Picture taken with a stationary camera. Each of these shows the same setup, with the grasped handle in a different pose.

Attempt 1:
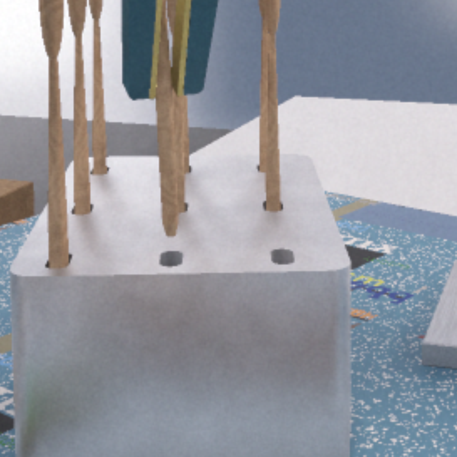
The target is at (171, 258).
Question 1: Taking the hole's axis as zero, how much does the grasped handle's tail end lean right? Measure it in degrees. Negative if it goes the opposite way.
-2
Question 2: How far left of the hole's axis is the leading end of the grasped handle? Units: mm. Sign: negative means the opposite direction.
0
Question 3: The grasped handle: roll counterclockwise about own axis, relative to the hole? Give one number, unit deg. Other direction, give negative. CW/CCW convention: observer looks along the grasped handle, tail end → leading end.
+1
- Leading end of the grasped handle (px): (171, 233)
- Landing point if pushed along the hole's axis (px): (171, 264)
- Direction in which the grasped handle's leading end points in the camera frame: [0.05, 0.99, 0.09]

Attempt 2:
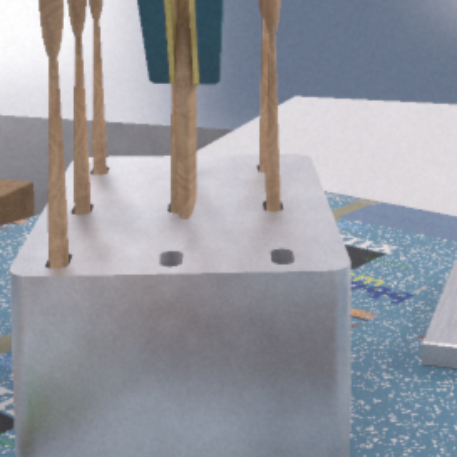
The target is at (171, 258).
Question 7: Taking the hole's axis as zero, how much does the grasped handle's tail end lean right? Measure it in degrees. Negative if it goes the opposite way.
+1
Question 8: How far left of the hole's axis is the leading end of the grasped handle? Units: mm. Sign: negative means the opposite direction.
-4
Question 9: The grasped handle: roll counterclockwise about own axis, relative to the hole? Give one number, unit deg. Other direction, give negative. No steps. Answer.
-11
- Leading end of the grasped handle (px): (186, 215)
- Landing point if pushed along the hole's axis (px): (186, 253)
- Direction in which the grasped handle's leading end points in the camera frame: [-0.01, 0.99, 0.11]

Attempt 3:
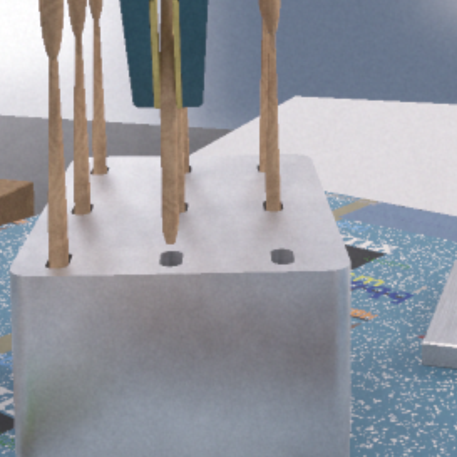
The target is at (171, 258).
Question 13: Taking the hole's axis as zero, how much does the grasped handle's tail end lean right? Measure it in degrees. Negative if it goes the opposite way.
0
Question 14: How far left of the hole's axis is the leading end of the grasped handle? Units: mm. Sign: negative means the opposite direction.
0
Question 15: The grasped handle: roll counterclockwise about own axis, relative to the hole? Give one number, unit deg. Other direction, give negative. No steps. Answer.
0
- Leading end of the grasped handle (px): (170, 240)
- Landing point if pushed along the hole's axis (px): (171, 258)
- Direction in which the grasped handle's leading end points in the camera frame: [0.01, 0.99, 0.11]

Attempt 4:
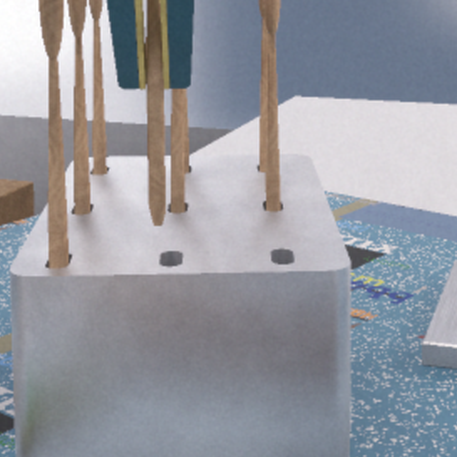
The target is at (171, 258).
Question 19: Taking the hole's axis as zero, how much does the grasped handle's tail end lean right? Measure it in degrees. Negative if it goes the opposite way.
0
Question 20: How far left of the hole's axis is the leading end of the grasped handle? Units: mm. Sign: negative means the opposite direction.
+4
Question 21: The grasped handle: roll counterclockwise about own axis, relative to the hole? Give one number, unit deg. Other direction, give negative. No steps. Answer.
+7
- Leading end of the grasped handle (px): (157, 222)
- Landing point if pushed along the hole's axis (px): (158, 258)
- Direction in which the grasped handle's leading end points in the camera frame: [0.01, 0.99, 0.11]

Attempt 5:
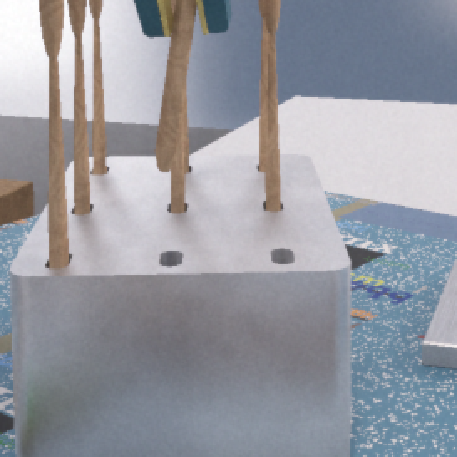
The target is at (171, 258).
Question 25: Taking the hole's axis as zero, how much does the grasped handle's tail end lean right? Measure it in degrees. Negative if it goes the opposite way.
+9
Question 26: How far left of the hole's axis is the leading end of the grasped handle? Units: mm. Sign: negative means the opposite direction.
+2
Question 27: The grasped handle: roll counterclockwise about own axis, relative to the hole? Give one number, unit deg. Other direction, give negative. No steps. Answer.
+13
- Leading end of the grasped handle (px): (162, 169)
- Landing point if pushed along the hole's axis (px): (164, 258)
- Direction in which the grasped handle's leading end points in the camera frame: [-0.15, 0.98, 0.10]

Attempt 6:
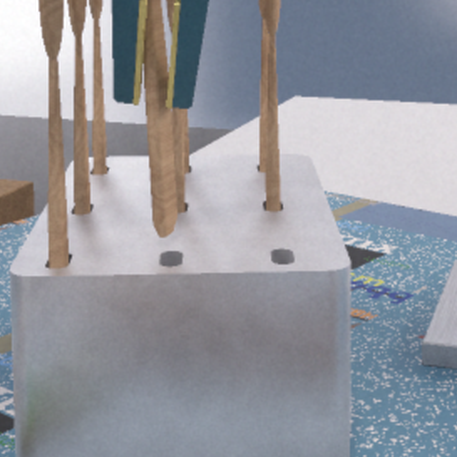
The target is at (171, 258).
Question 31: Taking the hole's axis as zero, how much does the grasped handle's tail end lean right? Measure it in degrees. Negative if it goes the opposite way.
-3
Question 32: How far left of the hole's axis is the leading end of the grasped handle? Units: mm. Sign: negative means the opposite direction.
+1
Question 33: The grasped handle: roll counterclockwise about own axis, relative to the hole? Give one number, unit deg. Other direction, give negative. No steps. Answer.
-20
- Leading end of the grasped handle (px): (166, 233)
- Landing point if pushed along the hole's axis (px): (166, 243)
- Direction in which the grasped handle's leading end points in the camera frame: [0.05, 0.99, 0.10]

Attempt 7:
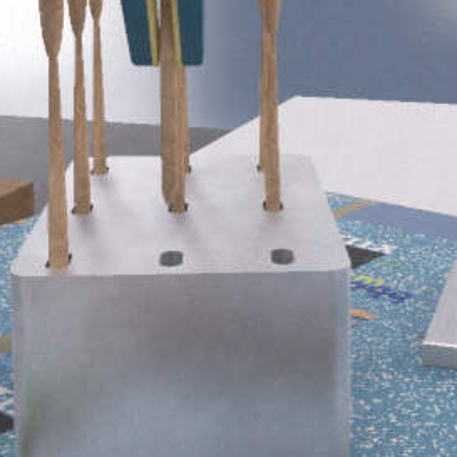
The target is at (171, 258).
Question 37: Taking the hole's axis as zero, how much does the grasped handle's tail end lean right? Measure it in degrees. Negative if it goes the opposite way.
0
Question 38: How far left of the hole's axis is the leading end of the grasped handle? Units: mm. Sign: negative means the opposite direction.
0
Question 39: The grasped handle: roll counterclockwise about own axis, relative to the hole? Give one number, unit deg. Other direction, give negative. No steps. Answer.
0
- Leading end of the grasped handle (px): (170, 201)
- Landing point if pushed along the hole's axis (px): (171, 259)
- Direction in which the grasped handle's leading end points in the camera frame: [0.00, 0.99, 0.11]

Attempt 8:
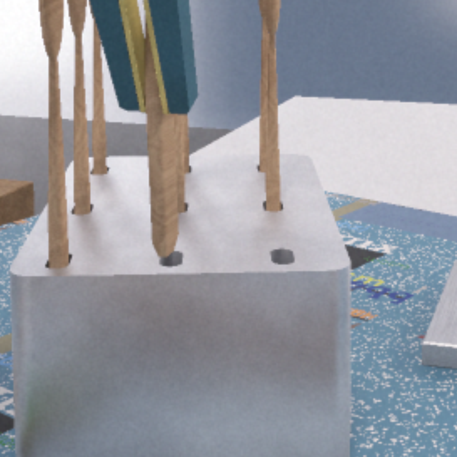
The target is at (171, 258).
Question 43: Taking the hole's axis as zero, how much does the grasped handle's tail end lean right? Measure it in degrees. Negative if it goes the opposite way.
-2
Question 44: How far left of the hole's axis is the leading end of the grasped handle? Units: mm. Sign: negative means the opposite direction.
+1
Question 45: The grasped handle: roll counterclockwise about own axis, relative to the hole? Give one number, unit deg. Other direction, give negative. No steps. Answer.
-19
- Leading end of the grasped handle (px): (166, 253)
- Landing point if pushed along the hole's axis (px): (166, 277)
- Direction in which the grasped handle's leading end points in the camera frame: [0.03, 0.99, 0.11]
